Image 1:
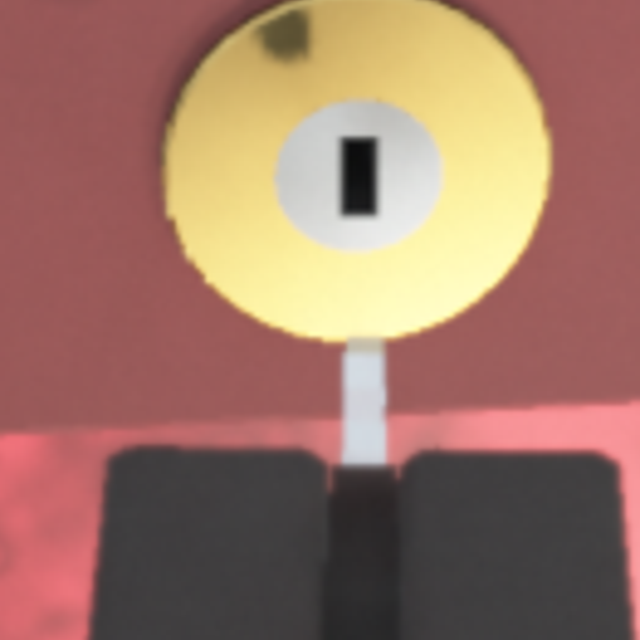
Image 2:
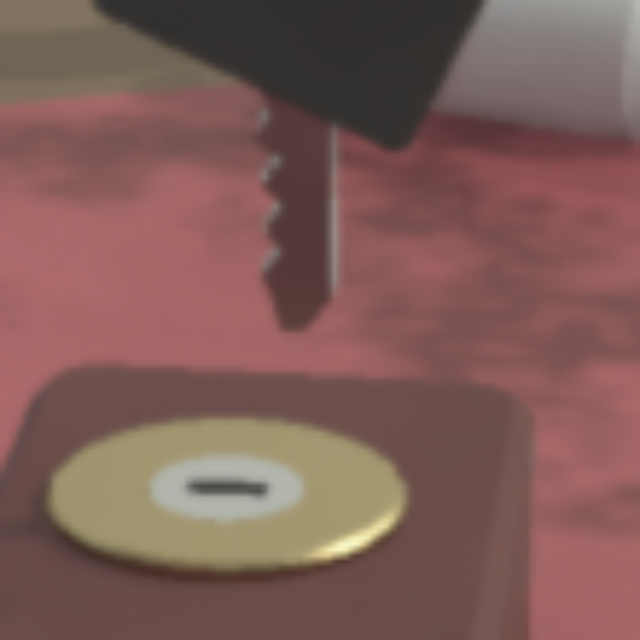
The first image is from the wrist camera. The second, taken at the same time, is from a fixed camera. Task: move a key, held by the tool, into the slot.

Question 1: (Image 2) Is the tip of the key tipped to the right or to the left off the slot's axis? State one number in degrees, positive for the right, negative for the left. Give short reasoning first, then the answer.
Tip at [294, 324]
10 mm back along its center line: [293, 208]
If it were straight, that would be at [295, 204]
The difference has a component of 1.5 px to the left
At about 13.02 px/mm, that's 1.5 / 13.02 = 0.1 mm
Its back end leans asin(0.1 / 10) = 1° that way, so its tip points to the right
So: 1

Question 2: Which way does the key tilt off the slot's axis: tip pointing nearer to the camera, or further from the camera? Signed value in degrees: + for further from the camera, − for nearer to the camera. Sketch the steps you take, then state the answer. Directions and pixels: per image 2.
If it were straight, the key would be seen about 68° from end-on
It's seen about 63° from end-on
Its back end leans 68 - 63 = 5° nearer to the camera, so its tip points further from the camera
So: 5

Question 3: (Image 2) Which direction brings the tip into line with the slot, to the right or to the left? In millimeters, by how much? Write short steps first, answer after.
Tip at [294, 324], slot at [226, 488]
Gap along the axis ≈ 14.6 mm
Pushed straight in, it lands at [293, 495]
Its miss has a component of 67.0 px to the right
Scale that way ≈ 12.64 px/mm
Offset = 67.0 / 12.64 = 5.3 mm
So: 5.3 mm left

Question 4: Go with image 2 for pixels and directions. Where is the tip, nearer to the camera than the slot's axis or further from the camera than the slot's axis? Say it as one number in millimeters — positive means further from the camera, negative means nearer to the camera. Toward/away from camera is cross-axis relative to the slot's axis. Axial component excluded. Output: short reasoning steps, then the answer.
Image 2: tip at [294, 324], slot at [226, 488]
Image 1: tip at [365, 346], slot at [359, 177]
Let g be the gap along the axis, d the offset away from image 2's camera, and s the offset to the right in image 2
s ≈ 5.3 mm
In image 2 it looks 12.7 mm out along the axis: 0.91 g + 0.41 d = 12.7
In image 1 it looks -1.5 mm across the axis (right is positive): 1.0 d - 0.02 s = -1.5
Solving: g = 14.6 mm, d = -1.4 mm
So: -1.4
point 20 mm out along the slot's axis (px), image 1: [383, 317]
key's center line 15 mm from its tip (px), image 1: [363, 478]
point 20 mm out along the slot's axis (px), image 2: [226, 253]
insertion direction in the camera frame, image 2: [-0.03, 0.92, 0.39]
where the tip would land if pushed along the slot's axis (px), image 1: [349, 243]

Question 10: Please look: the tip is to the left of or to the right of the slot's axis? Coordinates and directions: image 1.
left

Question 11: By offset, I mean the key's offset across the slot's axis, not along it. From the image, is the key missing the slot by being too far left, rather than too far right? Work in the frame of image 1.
Yes
